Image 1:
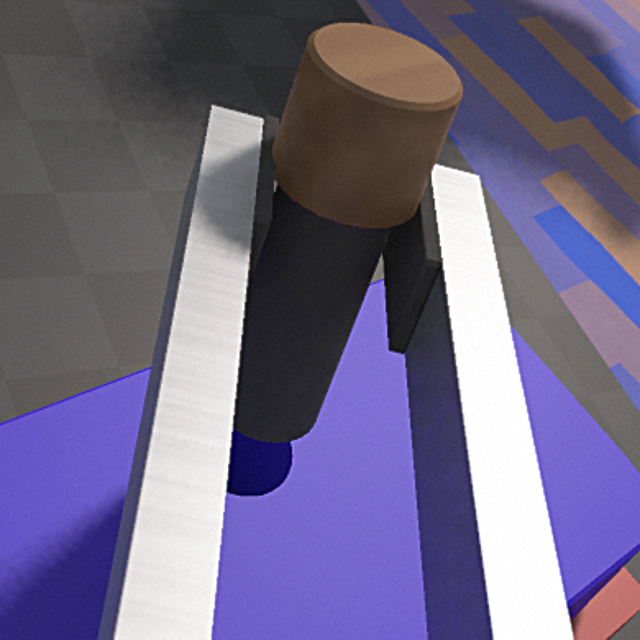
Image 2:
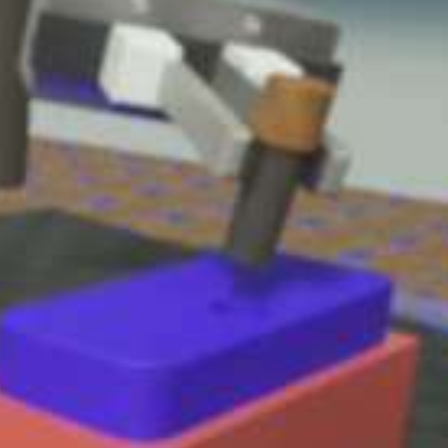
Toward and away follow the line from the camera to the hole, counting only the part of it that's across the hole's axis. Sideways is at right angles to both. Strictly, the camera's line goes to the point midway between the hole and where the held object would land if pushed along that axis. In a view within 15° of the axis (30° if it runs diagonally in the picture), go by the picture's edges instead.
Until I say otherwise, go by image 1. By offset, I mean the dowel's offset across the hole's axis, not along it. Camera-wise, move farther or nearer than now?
Farther

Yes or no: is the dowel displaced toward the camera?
Yes

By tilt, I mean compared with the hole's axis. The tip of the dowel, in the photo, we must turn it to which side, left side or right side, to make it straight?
left

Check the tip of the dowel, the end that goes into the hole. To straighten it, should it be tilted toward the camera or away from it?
Away from it
